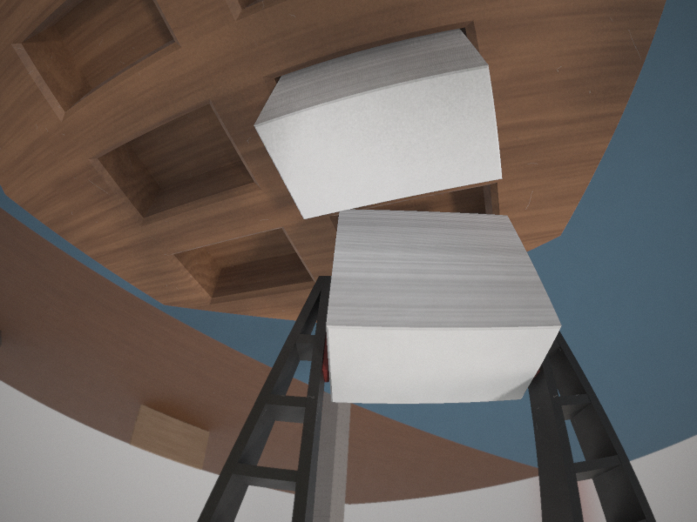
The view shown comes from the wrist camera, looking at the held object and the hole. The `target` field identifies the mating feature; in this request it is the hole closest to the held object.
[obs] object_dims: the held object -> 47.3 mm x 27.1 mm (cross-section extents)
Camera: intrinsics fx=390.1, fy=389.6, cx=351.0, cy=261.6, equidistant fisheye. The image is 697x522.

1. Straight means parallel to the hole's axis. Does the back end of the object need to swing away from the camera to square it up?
Yes
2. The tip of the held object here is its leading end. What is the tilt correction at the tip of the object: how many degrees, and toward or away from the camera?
9° toward the camera
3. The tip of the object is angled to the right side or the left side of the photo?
It is angled to the left side.
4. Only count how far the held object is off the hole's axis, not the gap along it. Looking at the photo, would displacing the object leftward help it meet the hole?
No
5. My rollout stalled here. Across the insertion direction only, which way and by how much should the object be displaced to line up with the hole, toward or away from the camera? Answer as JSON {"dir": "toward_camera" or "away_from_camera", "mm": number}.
{"dir": "away_from_camera", "mm": 7.6}
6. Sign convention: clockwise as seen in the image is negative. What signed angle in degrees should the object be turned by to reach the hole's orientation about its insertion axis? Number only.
18
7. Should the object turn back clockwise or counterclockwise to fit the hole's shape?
counterclockwise
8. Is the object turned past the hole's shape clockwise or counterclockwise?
clockwise
